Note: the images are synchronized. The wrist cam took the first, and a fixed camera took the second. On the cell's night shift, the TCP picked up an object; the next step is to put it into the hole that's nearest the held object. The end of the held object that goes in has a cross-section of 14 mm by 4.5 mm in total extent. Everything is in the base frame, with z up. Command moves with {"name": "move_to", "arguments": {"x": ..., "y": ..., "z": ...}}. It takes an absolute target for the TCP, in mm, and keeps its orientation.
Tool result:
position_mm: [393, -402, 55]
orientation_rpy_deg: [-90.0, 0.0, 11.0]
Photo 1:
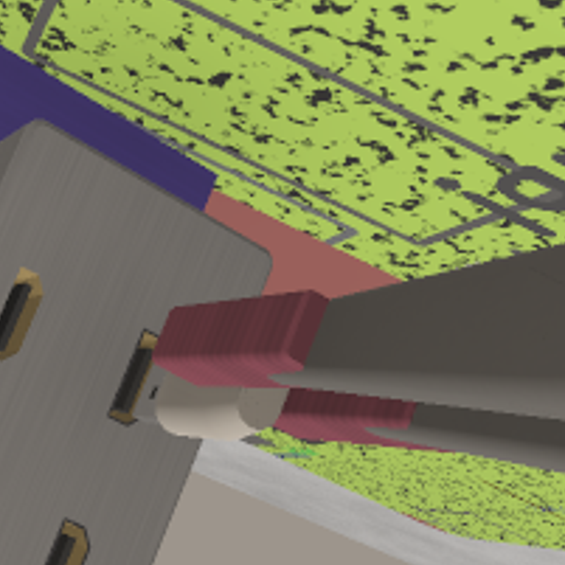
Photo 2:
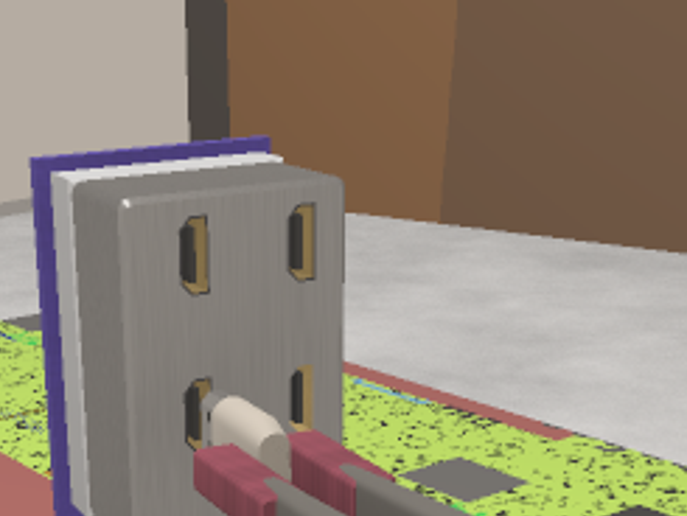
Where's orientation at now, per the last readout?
[-90.0, 0.0, 11.0]
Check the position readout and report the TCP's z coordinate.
55
